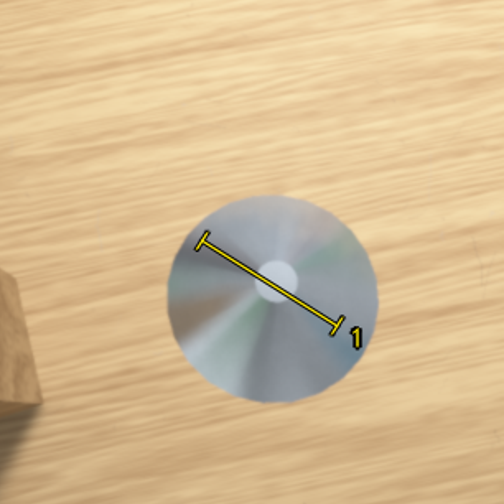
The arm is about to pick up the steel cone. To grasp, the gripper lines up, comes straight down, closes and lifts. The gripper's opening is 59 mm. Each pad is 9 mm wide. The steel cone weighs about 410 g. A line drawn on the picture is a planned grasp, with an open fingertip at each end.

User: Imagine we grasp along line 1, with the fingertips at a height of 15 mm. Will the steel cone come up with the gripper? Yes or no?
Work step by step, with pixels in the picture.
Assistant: Open fingertips: [202, 240] and [337, 325]
Way in: clear.
The fingers overlap it by 8 mm from their tips.
They meet a corner or a slope.
That's too steep for friction to hold.
Answer: No
